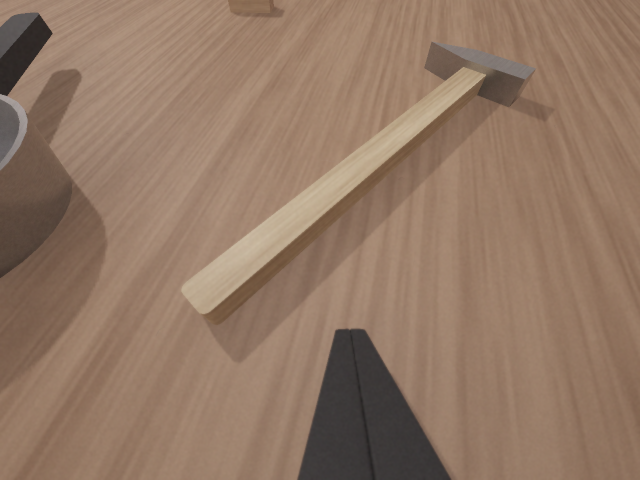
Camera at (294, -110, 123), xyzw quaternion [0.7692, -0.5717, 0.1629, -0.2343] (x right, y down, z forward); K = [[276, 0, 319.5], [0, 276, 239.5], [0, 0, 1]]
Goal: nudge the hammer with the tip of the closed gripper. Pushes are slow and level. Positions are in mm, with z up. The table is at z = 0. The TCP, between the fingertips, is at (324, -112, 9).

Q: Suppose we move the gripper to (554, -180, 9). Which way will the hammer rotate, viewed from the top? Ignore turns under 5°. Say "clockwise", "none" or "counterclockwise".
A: counterclockwise
